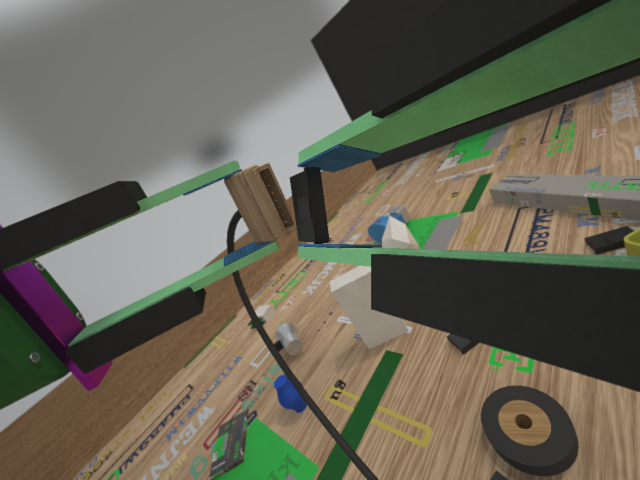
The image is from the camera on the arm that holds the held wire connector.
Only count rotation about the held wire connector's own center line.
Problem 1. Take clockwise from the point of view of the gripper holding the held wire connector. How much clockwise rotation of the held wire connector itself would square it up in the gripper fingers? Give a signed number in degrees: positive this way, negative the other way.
+10
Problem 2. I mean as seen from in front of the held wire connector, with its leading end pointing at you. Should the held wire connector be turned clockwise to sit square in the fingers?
no
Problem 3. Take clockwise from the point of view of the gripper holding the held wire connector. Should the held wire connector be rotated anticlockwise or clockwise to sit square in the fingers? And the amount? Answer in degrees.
10° clockwise
